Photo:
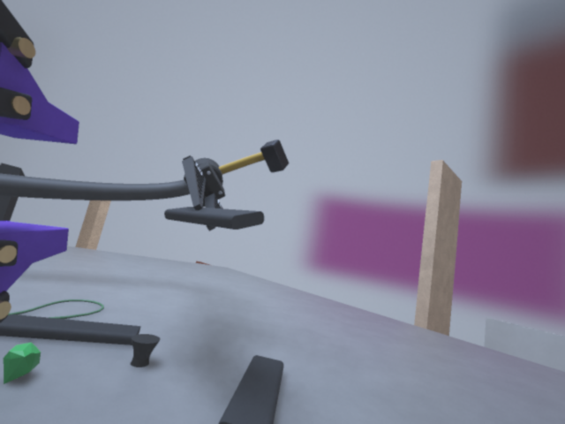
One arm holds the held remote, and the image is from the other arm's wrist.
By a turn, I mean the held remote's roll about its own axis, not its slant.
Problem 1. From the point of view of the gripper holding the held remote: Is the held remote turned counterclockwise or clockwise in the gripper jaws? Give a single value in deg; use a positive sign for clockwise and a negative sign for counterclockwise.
-29
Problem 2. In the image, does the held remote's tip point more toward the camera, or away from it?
Toward
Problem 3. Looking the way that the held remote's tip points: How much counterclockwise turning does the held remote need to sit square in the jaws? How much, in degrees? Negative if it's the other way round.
-29
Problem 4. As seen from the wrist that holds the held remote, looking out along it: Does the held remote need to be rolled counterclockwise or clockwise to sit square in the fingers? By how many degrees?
29° clockwise
